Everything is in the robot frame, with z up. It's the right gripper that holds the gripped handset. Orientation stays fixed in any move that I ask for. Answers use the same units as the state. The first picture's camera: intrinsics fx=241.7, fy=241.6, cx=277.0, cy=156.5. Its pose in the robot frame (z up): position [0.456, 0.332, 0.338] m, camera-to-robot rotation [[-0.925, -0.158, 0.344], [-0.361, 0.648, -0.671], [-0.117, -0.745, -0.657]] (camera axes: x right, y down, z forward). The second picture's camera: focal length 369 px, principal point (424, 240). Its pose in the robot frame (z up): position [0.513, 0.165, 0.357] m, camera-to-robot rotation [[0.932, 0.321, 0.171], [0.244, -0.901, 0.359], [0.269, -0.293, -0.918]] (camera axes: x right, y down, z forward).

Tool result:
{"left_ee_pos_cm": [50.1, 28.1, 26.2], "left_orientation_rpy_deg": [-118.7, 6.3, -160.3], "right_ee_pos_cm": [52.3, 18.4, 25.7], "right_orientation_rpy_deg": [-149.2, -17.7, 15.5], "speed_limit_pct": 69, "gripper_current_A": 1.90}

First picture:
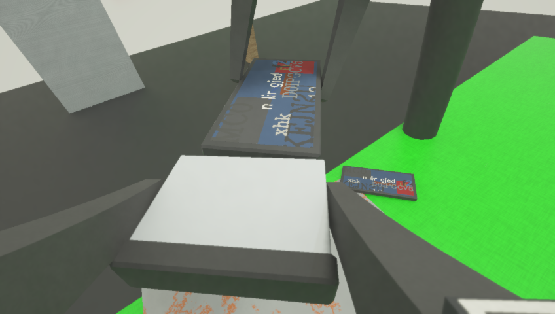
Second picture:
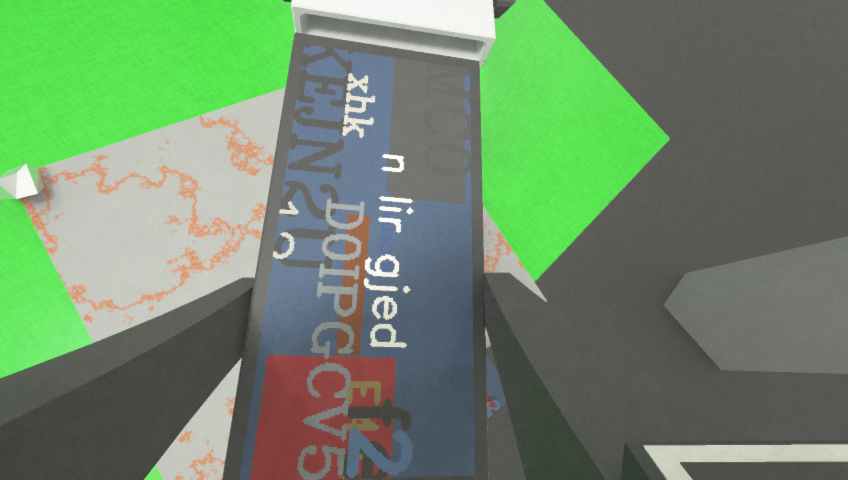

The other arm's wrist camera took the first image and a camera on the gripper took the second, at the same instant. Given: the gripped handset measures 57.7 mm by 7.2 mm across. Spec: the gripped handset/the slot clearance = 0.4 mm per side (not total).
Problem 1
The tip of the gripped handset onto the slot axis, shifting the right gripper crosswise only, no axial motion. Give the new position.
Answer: [52.5, 18.5, 25.6]
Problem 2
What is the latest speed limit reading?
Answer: 69%
